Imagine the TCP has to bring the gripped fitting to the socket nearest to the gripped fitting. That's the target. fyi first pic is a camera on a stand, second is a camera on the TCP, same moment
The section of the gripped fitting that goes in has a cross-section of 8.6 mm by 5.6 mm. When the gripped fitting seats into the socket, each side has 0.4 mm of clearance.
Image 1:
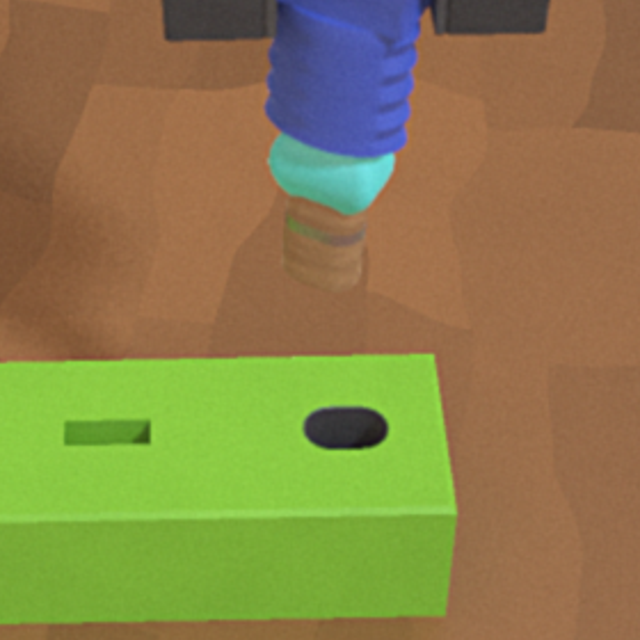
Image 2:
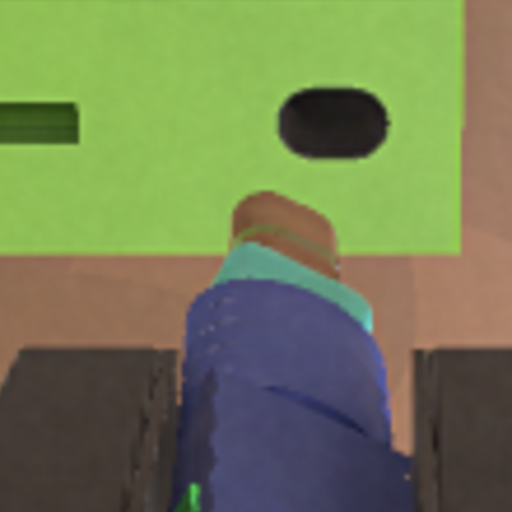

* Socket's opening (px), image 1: (345, 427)
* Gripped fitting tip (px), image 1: (320, 270)
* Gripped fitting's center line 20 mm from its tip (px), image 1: (335, 123)
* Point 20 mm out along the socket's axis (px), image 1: (352, 299)
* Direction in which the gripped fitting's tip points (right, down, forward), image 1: [-0.02, 0.73, 0.69]
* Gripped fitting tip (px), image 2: (283, 230)
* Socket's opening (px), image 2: (333, 123)
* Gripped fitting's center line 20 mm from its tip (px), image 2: (286, 348)
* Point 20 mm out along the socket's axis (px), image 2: (330, 214)
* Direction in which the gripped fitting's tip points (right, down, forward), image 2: [-0.04, -0.38, 0.93]
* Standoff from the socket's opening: 24 mm
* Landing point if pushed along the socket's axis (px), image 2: (292, 120)
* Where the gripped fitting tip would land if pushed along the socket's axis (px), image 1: (314, 426)
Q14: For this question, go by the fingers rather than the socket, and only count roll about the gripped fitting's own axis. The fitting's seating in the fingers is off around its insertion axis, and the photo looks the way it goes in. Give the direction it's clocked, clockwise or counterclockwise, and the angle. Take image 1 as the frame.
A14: clockwise, 29°
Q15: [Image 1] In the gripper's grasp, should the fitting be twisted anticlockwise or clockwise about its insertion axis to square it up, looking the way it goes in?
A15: Anticlockwise
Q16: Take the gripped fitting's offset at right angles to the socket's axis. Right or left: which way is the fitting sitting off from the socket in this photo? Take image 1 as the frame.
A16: left
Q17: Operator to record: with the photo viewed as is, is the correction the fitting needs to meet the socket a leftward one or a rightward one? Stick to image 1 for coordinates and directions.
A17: Rightward
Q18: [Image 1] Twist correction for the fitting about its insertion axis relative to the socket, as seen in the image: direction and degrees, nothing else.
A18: counterclockwise 29°
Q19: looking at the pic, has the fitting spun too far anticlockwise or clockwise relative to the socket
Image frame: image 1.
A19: clockwise
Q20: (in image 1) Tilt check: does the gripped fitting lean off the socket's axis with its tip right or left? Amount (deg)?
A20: 2° left
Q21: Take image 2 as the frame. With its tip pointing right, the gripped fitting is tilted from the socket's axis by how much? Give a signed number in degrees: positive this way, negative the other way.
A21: -2
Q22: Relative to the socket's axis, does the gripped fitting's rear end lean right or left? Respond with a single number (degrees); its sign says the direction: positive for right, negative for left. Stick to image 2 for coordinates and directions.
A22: 2
